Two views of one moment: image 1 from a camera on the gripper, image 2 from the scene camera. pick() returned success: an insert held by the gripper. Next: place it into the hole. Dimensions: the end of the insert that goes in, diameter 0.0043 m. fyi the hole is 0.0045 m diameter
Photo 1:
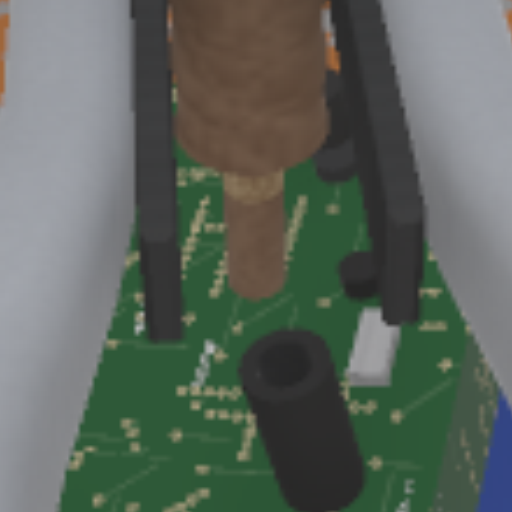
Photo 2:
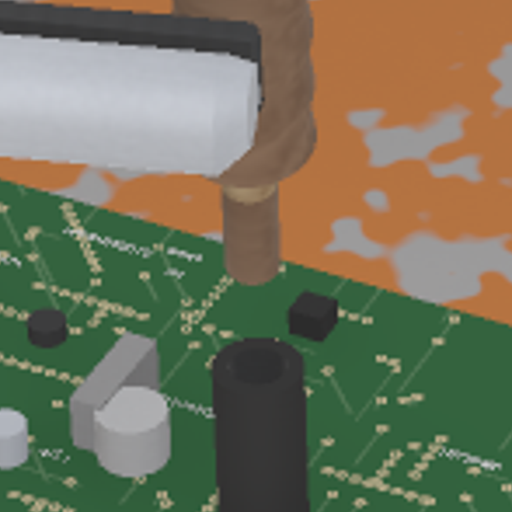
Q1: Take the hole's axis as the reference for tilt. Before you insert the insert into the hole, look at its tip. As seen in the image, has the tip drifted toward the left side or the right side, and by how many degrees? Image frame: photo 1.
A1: The left side, 12 degrees
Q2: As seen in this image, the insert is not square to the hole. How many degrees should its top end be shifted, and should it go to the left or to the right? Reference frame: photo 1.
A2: 12 degrees, to the left
